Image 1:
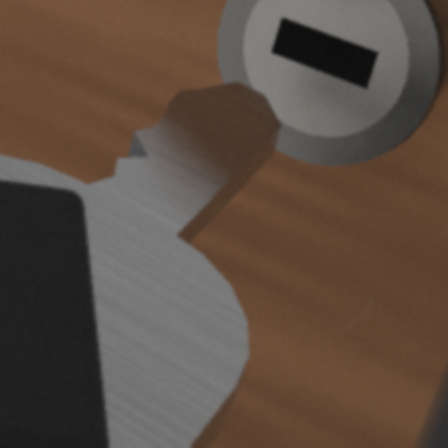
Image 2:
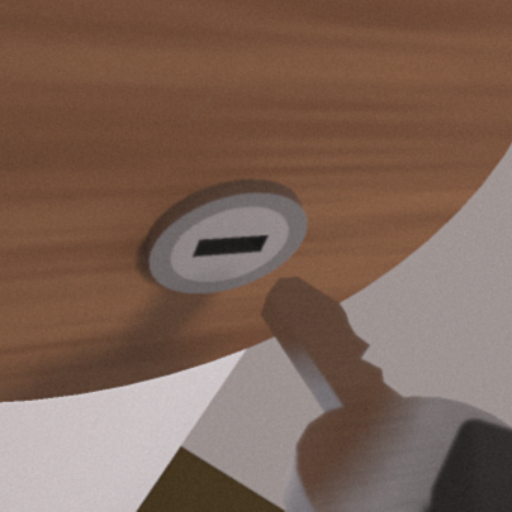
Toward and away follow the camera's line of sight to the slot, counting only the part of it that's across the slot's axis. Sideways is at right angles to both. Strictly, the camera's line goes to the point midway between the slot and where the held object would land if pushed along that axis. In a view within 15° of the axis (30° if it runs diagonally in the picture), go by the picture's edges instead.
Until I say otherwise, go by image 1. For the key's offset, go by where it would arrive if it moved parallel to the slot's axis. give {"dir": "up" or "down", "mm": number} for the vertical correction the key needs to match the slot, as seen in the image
{"dir": "up", "mm": 2.0}
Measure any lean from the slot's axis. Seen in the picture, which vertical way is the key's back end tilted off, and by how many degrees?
Down, 13.9°
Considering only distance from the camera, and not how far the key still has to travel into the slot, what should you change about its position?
Move it closer to the camera
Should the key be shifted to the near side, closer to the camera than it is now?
Yes
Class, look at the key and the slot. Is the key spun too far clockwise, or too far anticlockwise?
clockwise
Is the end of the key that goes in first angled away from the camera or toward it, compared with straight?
toward
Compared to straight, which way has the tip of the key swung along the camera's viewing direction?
Toward the camera
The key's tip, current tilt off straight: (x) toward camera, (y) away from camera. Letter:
x
